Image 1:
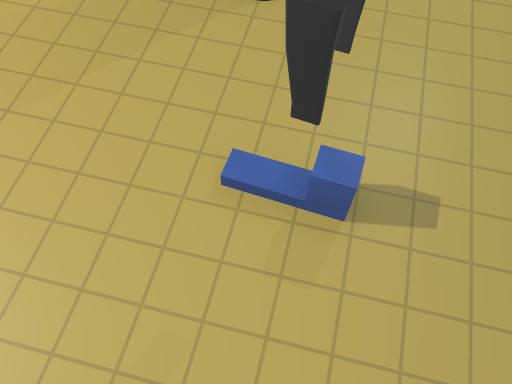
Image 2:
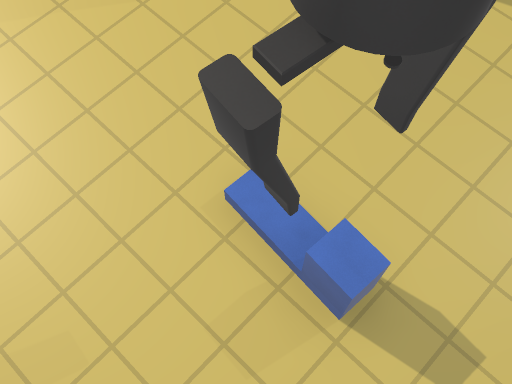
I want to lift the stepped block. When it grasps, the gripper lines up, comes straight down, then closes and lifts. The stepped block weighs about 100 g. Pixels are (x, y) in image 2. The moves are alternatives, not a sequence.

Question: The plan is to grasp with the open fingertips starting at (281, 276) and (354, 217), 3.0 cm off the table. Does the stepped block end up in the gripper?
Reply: Yes

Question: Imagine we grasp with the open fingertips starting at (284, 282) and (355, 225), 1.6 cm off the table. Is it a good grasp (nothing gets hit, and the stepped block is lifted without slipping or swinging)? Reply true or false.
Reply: true

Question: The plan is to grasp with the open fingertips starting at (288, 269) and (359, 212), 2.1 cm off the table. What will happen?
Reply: It's held firmly, and lifts cleanly.

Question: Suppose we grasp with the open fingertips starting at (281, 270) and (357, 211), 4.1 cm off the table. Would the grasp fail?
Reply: No.

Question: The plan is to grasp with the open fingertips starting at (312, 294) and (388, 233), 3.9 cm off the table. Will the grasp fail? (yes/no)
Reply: no

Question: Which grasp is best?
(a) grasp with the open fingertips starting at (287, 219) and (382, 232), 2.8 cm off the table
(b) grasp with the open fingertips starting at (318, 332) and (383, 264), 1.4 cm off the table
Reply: (b)
